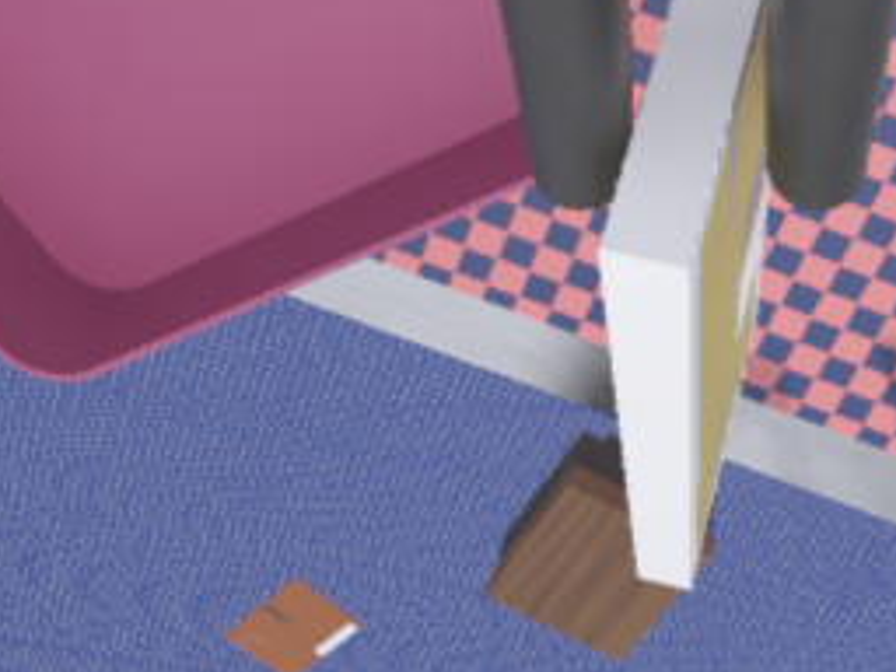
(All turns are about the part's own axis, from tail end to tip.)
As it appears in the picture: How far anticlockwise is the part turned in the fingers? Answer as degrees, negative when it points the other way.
-14

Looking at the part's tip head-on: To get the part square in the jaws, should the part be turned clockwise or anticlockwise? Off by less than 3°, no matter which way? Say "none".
clockwise

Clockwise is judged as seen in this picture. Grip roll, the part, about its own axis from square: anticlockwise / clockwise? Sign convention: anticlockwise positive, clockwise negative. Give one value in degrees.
-14
